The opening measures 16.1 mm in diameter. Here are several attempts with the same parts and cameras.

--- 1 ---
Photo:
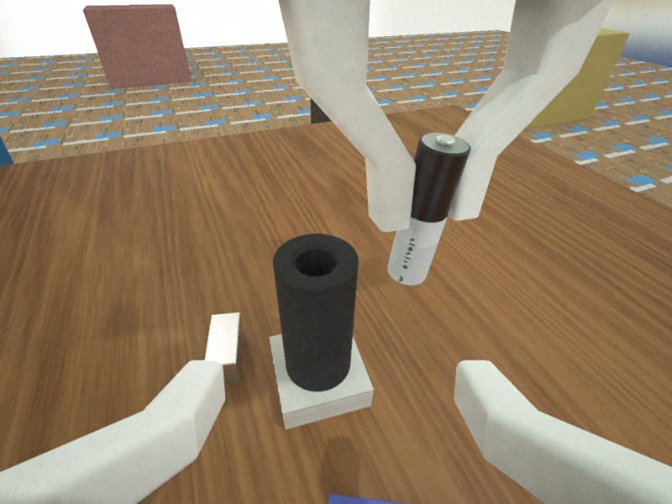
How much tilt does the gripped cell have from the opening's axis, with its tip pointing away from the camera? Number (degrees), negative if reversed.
2
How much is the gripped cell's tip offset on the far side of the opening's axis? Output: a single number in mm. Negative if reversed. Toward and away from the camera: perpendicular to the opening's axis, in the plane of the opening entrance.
-3
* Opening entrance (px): (315, 259)
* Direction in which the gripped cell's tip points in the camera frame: [-0.08, 0.75, 0.66]

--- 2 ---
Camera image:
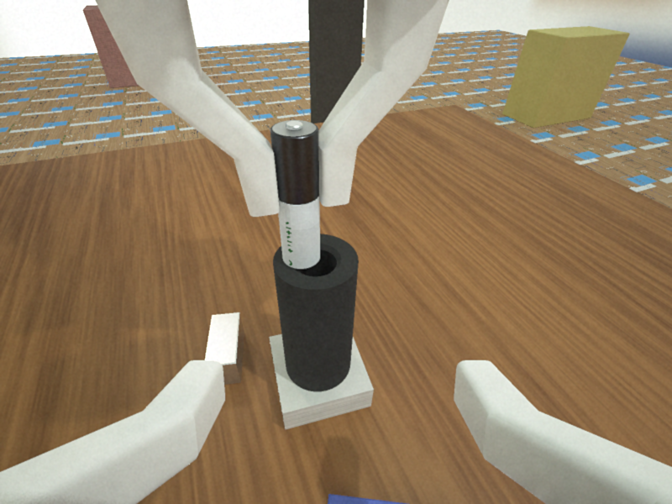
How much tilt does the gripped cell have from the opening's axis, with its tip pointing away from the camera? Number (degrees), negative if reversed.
0
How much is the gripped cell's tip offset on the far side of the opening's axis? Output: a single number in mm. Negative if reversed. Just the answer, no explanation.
1
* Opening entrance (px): (315, 259)
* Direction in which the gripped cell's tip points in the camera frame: [-0.02, 0.77, 0.64]

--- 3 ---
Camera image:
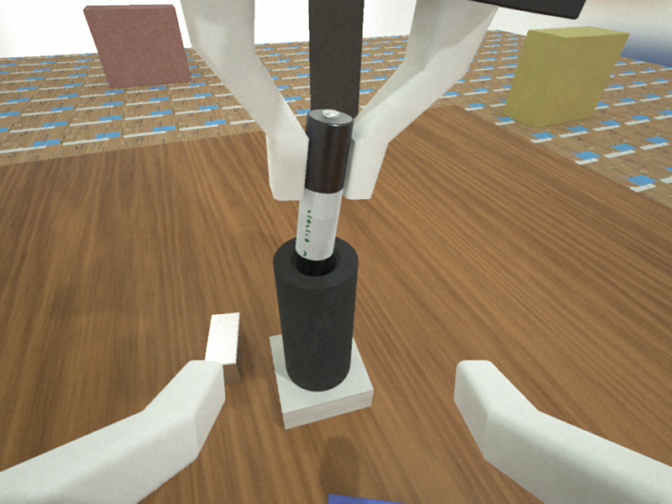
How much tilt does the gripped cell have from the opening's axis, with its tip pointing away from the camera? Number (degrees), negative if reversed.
-2
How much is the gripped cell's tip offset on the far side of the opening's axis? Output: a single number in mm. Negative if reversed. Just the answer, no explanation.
2
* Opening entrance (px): (315, 259)
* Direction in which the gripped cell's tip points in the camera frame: [-0.13, 0.79, 0.60]

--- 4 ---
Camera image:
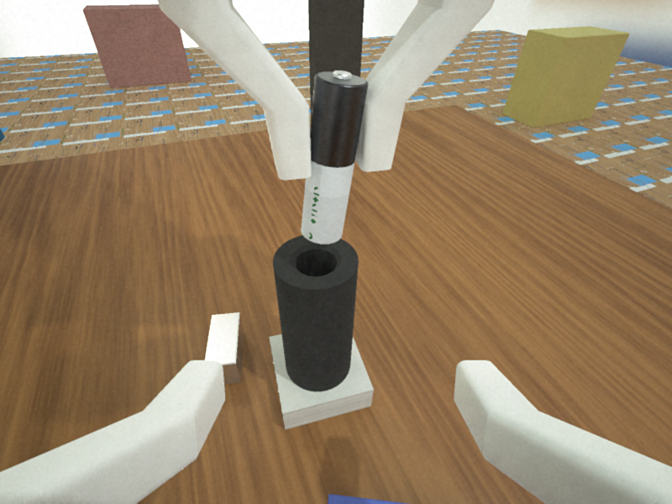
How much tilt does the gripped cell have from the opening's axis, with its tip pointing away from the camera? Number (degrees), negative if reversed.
-1
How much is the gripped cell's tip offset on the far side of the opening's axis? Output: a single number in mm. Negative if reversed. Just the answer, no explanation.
-3
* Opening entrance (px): (315, 259)
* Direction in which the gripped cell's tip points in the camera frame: [-0.13, 0.78, 0.61]

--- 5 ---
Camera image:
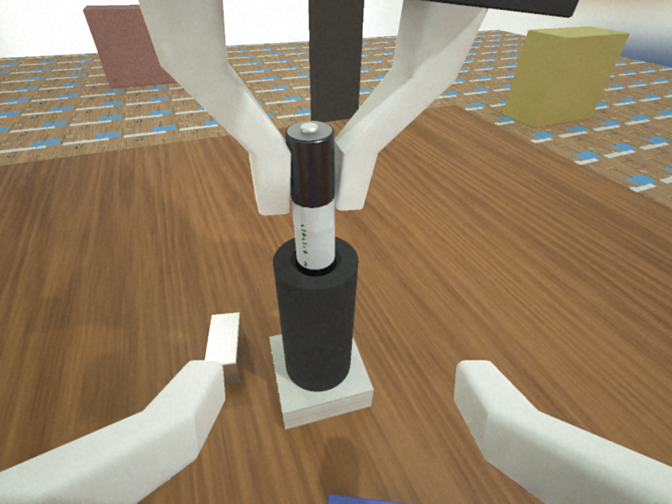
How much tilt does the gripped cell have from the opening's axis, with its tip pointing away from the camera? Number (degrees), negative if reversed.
3
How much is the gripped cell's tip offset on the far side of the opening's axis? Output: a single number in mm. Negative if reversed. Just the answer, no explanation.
0
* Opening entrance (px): (315, 259)
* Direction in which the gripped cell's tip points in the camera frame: [0.00, 0.73, 0.68]
